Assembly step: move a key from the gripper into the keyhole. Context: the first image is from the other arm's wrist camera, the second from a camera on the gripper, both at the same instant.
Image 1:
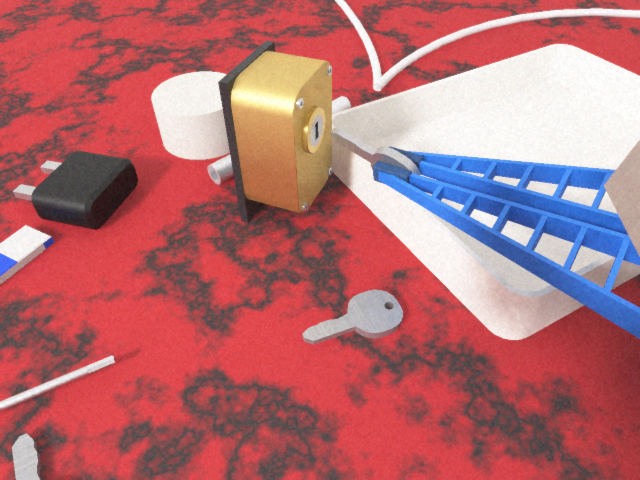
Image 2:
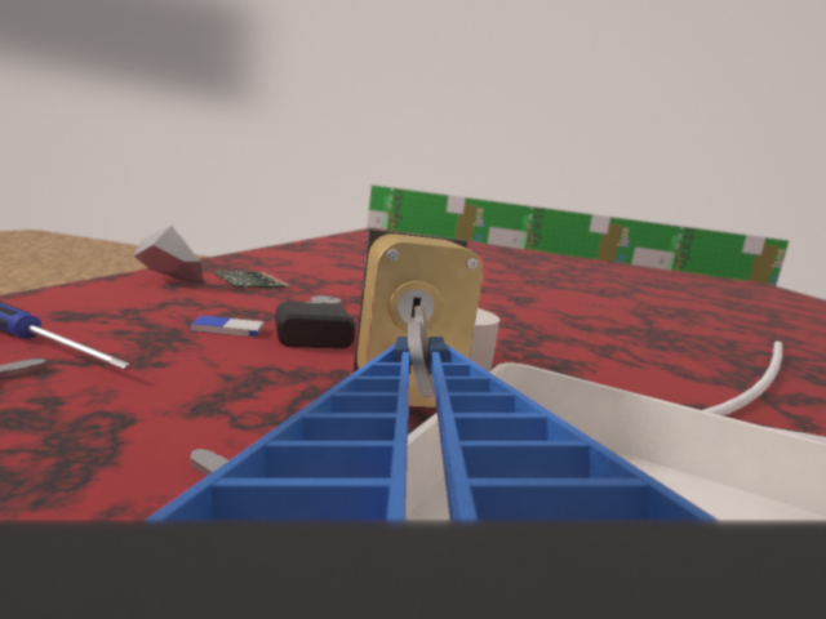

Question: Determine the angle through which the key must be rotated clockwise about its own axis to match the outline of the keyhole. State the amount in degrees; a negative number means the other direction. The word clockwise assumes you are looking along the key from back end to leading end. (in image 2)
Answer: 22
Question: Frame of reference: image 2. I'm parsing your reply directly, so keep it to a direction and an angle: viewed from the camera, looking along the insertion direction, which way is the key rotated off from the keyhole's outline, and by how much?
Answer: counterclockwise 22°
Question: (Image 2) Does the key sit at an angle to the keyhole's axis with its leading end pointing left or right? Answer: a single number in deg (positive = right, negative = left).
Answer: 10
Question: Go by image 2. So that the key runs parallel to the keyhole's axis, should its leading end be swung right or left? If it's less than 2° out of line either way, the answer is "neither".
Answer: left
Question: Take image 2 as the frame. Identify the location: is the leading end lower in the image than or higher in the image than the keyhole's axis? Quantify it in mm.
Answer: 1.4 mm higher
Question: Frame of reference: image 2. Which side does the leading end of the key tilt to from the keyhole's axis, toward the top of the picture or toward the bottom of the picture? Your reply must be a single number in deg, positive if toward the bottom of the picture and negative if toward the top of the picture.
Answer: -15
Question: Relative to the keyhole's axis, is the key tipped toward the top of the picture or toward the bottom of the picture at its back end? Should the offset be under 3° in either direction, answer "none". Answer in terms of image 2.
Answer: down
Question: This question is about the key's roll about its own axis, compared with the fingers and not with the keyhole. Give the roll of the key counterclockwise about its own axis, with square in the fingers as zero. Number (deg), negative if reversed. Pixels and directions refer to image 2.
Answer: 13
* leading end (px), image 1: (332, 131)
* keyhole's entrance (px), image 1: (316, 130)
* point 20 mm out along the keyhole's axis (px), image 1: (359, 139)
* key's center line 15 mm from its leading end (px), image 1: (360, 148)
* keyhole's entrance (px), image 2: (416, 307)
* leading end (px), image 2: (420, 308)
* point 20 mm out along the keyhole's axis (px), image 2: (427, 321)
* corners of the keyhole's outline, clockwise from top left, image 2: (413, 296), (421, 297), (418, 318), (410, 317)
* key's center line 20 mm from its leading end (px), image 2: (421, 338)
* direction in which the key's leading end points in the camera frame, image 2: [0.00, -0.49, 0.87]
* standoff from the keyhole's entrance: 7.4 mm
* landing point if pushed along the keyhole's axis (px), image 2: (416, 303)
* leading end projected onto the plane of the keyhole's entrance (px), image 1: (316, 127)
